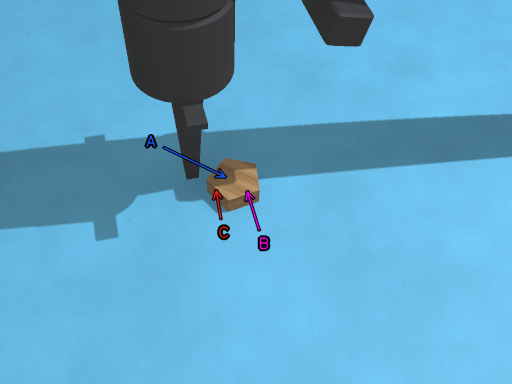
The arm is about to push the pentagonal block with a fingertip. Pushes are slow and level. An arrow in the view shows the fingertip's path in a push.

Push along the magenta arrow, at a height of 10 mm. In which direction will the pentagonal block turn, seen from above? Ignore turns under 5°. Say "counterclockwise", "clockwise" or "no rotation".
counterclockwise
